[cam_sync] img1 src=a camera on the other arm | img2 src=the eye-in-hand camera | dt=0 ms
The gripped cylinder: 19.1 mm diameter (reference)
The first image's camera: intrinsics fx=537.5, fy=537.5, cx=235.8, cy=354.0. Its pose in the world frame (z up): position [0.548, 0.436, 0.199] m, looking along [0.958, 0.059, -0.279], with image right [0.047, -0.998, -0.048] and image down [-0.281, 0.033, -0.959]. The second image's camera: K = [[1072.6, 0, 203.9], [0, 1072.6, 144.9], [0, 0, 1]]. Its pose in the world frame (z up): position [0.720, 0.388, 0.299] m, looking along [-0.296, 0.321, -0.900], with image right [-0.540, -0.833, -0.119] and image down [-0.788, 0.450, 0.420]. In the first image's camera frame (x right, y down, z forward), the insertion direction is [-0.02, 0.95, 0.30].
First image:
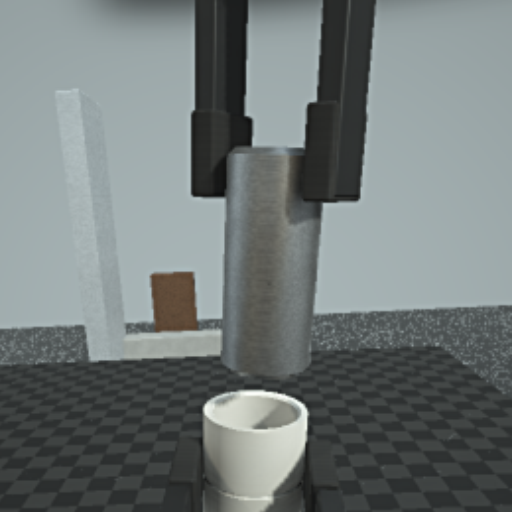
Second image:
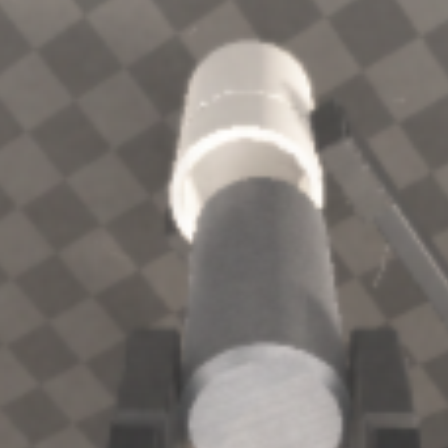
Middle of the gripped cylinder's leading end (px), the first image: [264, 366]
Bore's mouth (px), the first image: [255, 409]
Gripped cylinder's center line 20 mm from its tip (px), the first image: [269, 274]
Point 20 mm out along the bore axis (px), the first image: [258, 323]
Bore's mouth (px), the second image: [246, 197]
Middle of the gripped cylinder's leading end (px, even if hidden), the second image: [259, 232]
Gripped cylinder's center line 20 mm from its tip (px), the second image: [261, 306]
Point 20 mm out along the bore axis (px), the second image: [244, 262]
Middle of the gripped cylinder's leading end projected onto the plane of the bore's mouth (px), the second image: [259, 199]
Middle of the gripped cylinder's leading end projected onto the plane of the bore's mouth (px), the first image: [262, 412]

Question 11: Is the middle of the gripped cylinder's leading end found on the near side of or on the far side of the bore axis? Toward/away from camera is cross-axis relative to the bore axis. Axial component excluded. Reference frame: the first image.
Near side
